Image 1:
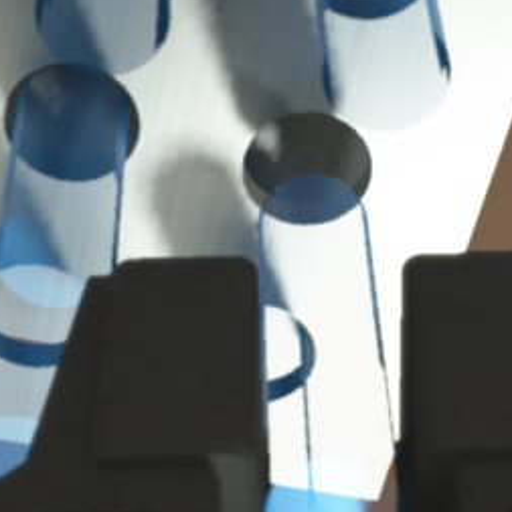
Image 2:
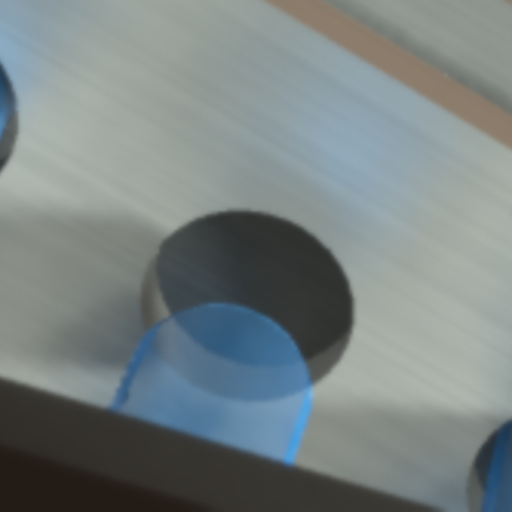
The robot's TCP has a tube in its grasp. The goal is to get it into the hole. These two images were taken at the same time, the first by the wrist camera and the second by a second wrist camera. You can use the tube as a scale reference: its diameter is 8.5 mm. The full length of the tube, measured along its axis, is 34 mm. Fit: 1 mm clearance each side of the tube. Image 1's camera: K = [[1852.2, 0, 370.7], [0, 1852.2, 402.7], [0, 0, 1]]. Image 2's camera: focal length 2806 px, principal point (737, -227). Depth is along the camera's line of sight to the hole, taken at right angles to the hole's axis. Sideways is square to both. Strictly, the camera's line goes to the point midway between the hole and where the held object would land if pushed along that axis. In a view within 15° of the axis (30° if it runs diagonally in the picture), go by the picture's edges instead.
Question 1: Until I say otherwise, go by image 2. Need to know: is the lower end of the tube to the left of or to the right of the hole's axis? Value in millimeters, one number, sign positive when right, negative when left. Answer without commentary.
0.2
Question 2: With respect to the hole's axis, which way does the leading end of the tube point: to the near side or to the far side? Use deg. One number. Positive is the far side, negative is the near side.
0.0
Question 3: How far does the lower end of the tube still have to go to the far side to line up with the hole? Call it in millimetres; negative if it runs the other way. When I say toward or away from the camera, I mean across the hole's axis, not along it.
0.1
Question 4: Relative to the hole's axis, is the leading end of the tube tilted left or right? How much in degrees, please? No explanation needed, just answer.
0.0 degrees
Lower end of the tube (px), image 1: (312, 218)
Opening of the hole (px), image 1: (307, 170)
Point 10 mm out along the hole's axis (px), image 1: (312, 239)
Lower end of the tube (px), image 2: (224, 377)
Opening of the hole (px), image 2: (247, 307)
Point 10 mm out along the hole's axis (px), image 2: (203, 415)
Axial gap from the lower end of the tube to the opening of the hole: 6.7 mm
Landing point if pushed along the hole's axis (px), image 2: (252, 306)
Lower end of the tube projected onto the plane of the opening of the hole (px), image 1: (309, 172)
